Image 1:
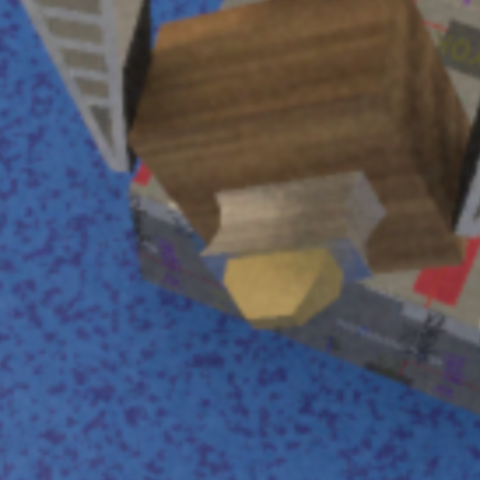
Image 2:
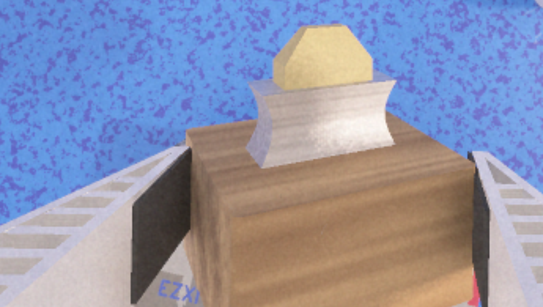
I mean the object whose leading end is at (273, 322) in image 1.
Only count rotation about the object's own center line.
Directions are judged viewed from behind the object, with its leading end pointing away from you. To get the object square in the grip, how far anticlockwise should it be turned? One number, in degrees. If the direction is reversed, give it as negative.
+29
